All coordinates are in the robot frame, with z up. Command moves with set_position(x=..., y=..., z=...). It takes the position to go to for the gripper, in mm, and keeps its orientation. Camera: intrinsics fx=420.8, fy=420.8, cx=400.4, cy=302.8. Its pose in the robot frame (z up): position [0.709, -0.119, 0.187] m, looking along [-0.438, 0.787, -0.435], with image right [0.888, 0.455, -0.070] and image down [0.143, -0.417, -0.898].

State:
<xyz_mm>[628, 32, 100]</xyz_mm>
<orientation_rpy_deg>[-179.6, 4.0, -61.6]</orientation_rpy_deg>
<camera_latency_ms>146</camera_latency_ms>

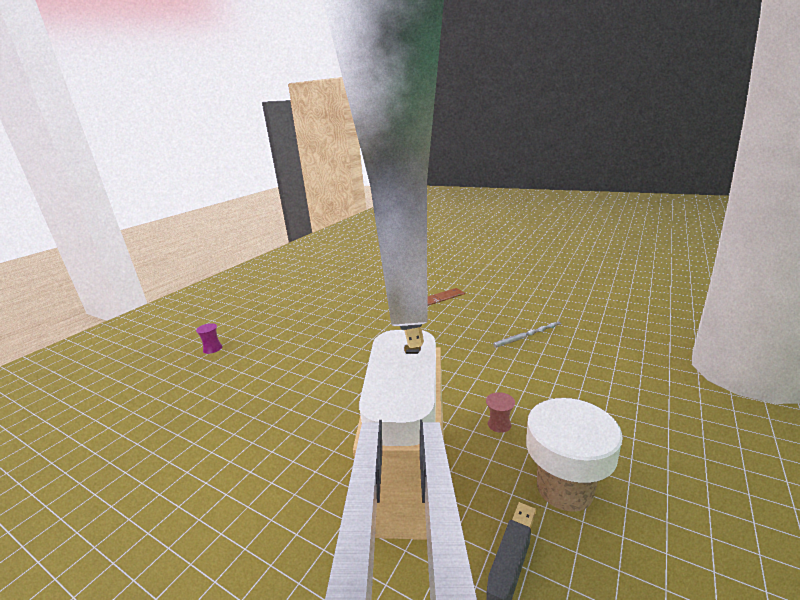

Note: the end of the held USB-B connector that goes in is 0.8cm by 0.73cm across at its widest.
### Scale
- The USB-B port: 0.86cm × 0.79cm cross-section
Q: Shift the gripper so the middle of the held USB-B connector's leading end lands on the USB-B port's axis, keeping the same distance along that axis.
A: set_position(x=623, y=37, z=100)
